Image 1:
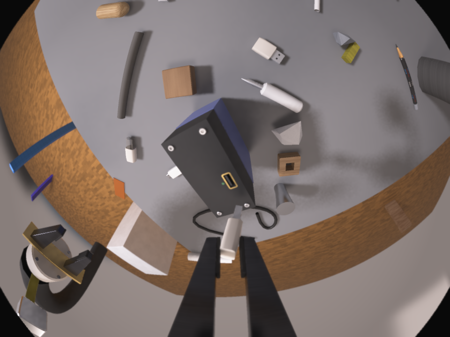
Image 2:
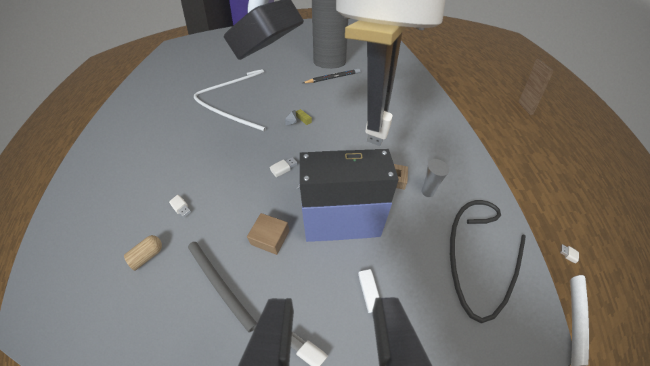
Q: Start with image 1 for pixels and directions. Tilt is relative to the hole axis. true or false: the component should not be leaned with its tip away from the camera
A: false
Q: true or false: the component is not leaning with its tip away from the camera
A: true
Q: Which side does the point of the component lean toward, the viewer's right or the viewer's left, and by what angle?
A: The viewer's right, 10°
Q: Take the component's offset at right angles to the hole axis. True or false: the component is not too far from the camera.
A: False
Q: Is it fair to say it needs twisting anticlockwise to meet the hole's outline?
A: Yes
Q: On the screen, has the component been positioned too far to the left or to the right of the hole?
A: It has been positioned too far to the right.
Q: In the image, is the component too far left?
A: No
